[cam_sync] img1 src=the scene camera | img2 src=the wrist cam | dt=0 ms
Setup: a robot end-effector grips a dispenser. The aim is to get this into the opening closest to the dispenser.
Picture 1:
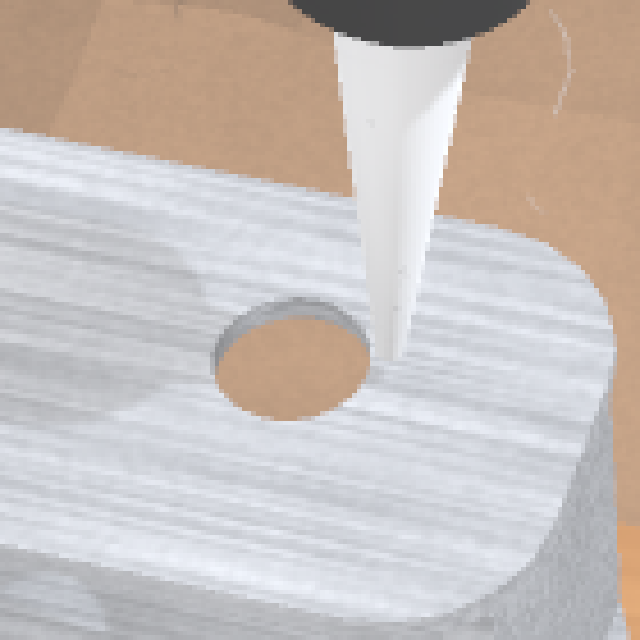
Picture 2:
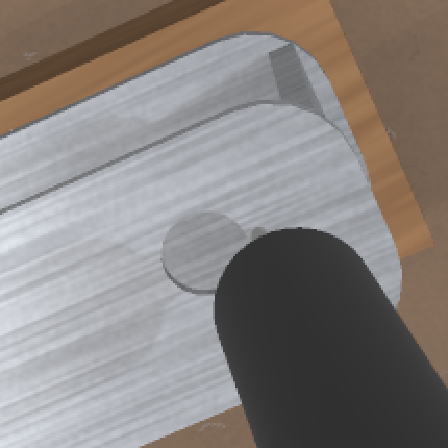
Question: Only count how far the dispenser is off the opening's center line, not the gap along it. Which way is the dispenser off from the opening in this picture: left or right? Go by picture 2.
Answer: right

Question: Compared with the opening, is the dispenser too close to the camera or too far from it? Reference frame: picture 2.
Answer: Too close

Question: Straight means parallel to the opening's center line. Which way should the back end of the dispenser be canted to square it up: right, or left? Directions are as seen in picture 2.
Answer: It should be canted left.

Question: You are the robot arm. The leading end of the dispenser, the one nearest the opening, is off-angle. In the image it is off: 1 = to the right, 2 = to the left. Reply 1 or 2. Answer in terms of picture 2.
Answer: 2

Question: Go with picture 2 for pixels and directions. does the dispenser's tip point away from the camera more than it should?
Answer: yes

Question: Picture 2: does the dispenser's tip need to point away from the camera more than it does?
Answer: no

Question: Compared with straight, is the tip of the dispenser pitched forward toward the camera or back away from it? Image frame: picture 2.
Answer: The tip is pitched back away from the camera.
